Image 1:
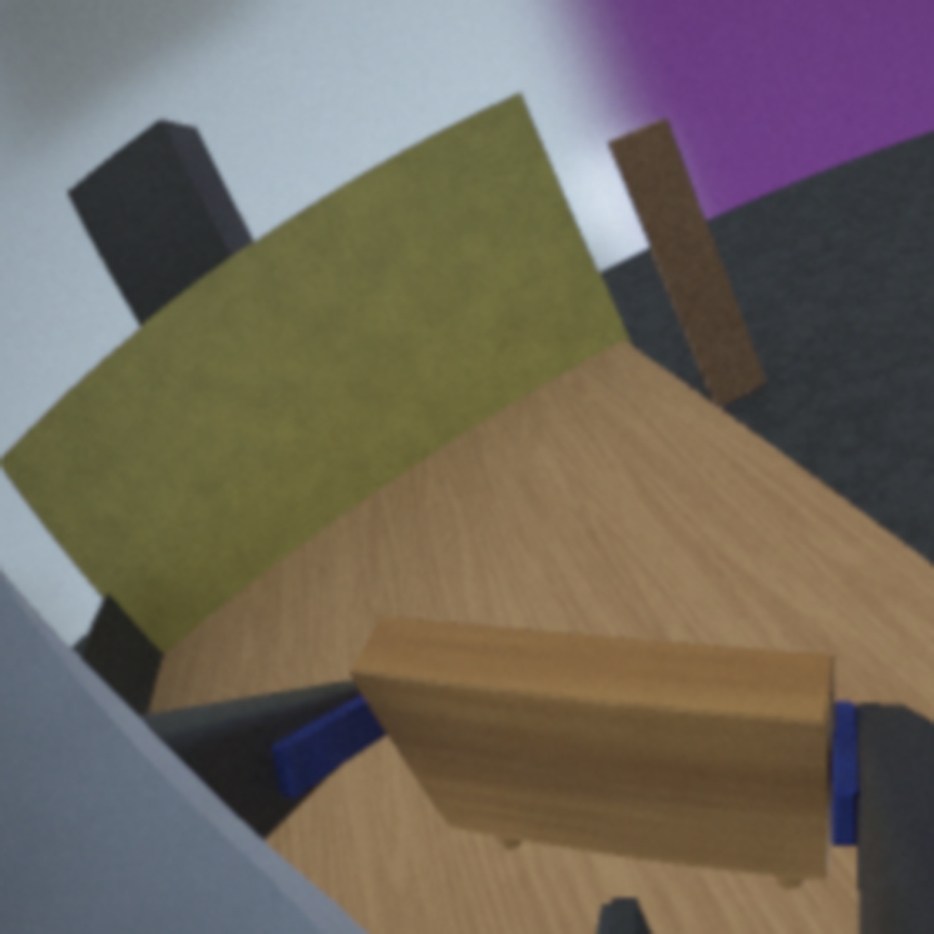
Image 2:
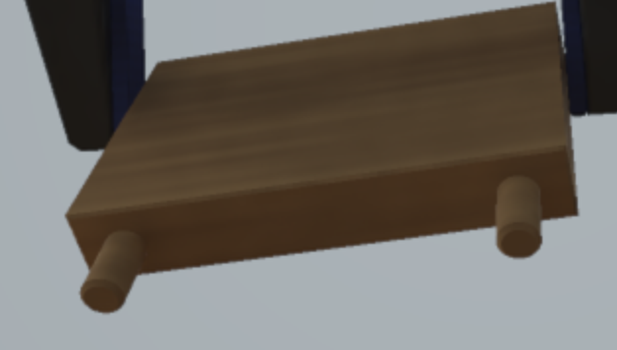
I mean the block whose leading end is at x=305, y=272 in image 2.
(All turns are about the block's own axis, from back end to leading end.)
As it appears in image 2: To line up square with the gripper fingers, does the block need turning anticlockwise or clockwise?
clockwise

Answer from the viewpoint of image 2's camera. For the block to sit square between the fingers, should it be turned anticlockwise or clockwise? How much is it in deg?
clockwise, 4°

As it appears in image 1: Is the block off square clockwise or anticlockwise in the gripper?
clockwise
